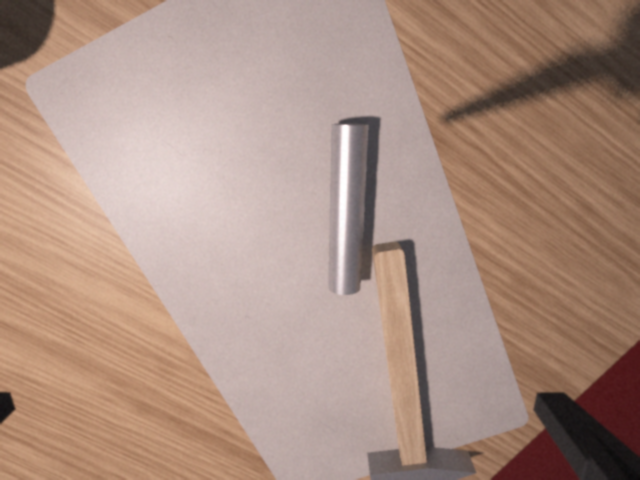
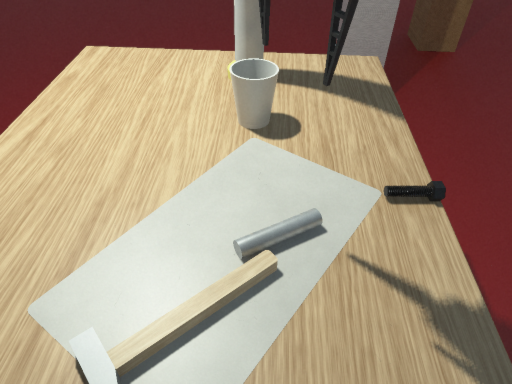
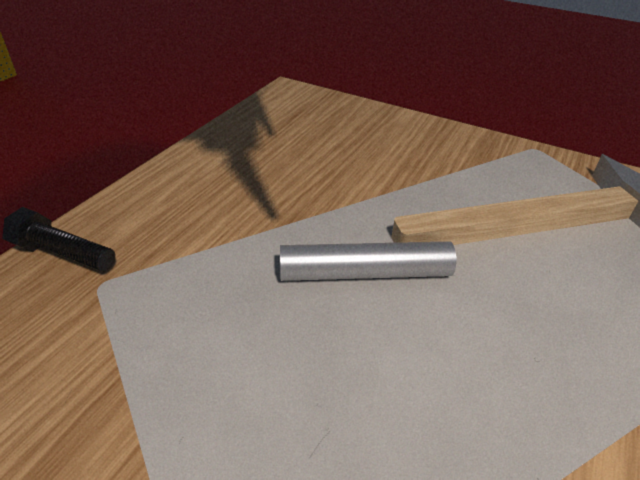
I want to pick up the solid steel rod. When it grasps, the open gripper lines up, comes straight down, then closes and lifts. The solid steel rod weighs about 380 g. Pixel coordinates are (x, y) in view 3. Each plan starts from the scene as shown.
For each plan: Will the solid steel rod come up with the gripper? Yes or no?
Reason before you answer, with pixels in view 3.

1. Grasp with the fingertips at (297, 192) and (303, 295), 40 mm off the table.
Way in: clear.
Between the pads: nothing. They close 16 mm short of it.
Answer: No

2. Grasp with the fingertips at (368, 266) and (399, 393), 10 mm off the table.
Way in: a finger hits the solid steel rod at (366, 247).
Answer: No

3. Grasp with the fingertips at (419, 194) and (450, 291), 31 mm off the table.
Way in: clear.
Between the pads: nothing. They close 8 mm short of it.
Answer: No
